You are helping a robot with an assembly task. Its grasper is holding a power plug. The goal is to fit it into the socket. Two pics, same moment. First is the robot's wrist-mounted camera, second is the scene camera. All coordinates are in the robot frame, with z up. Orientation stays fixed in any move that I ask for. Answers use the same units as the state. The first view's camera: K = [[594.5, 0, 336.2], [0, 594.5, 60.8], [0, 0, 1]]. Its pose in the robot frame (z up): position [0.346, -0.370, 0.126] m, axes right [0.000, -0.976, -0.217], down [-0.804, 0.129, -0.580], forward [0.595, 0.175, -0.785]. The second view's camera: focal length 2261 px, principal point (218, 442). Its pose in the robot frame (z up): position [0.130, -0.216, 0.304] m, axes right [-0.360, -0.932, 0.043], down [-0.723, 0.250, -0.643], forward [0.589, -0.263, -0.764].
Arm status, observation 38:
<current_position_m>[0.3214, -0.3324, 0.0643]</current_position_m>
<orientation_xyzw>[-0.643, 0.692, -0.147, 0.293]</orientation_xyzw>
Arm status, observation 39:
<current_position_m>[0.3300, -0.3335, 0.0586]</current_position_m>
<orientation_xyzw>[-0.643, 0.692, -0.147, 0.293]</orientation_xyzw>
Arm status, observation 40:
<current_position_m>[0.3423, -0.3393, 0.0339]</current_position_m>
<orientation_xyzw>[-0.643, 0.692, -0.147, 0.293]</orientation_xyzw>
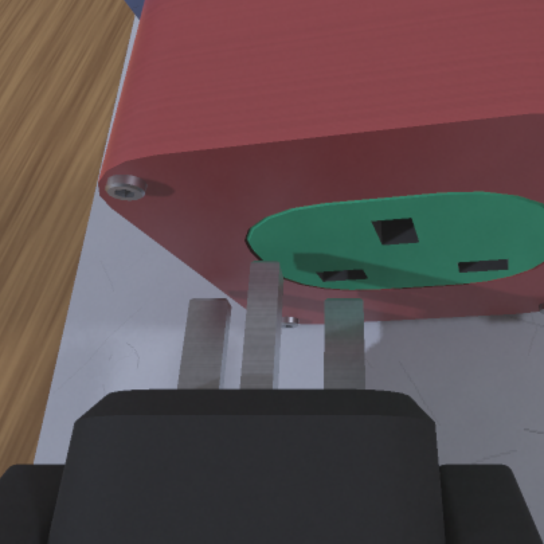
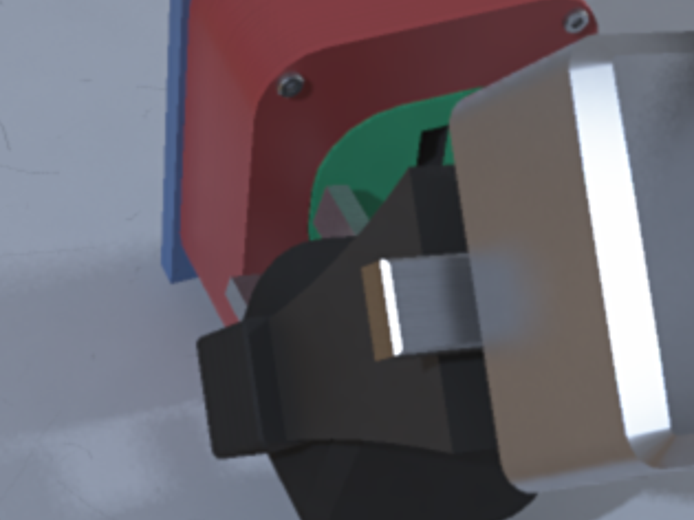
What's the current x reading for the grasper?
0.3423
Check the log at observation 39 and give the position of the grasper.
[0.3300, -0.3335, 0.0586]
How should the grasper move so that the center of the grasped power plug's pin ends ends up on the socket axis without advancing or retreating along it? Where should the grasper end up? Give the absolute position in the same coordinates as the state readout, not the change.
[0.3423, -0.3601, 0.0382]
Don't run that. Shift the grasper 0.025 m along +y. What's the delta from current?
[0.0000, 0.0250, 0.0000]
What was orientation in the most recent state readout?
[-0.643, 0.692, -0.147, 0.293]
